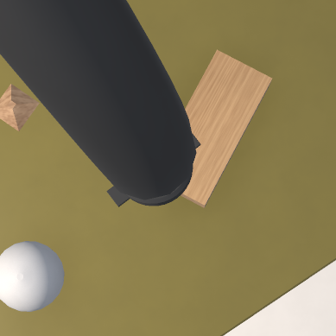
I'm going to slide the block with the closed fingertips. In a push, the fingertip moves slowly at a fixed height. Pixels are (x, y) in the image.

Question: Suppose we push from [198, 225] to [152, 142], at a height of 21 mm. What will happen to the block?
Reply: It slides, and turns clockwise by about 30° (seen from above).
